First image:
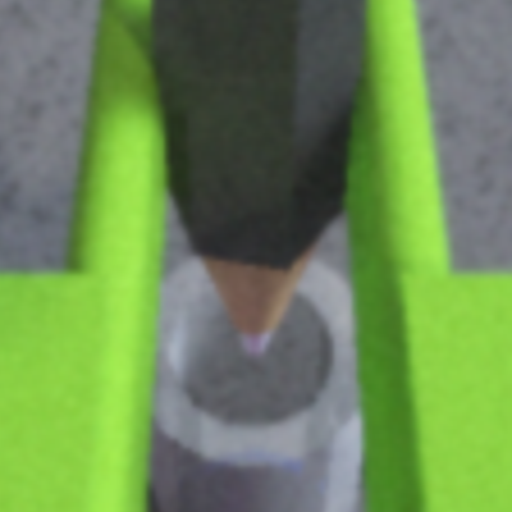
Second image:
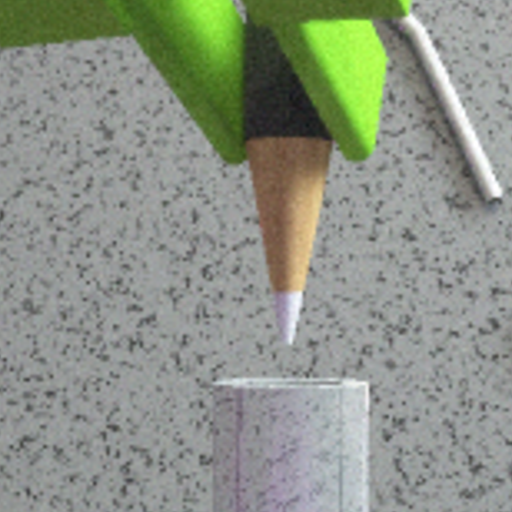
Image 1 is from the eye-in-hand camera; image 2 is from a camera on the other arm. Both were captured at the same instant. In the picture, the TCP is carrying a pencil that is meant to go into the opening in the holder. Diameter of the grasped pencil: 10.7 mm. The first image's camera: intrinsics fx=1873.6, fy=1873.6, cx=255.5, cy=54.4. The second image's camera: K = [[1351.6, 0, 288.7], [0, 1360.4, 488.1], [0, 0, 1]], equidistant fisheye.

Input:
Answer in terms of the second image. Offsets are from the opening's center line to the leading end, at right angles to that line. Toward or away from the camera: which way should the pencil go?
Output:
Away from the camera
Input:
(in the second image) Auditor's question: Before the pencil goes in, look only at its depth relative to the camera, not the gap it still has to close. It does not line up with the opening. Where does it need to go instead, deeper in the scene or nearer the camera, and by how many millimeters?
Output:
Deeper in the scene, 1.6 mm
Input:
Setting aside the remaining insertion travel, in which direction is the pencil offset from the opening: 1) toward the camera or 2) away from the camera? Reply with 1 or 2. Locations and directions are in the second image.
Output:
1
